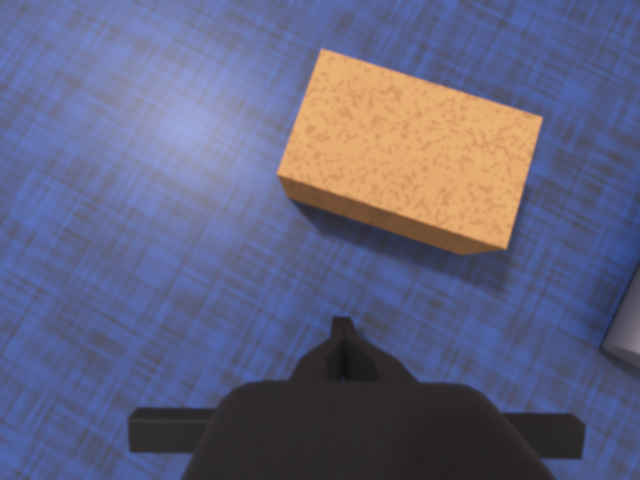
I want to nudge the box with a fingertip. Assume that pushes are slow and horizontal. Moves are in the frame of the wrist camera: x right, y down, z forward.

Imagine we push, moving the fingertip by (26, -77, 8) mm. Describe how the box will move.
It slides along with almost no turn.

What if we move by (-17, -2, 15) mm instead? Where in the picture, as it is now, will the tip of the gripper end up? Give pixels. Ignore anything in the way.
(306, 323)
